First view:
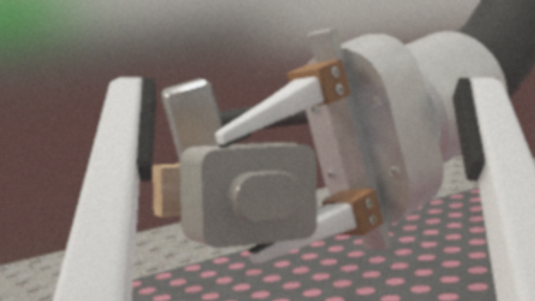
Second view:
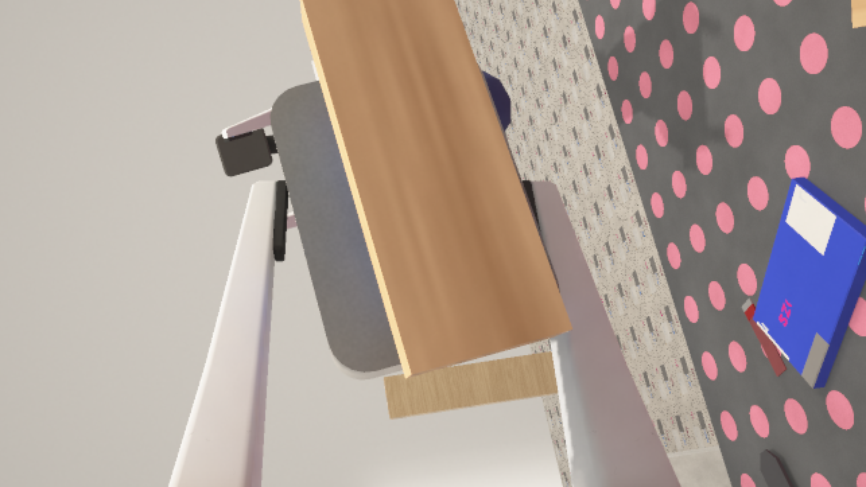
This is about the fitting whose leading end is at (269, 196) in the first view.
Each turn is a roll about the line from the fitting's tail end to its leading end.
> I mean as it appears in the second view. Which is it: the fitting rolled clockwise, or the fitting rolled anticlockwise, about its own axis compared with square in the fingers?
Anticlockwise
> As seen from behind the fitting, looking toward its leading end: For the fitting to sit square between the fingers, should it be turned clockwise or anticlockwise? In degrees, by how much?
15.2° clockwise
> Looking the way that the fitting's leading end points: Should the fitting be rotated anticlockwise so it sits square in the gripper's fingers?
No
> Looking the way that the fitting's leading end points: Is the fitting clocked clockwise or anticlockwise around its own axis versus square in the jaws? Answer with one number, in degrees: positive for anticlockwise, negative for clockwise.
+15.2
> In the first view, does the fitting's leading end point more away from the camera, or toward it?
Toward
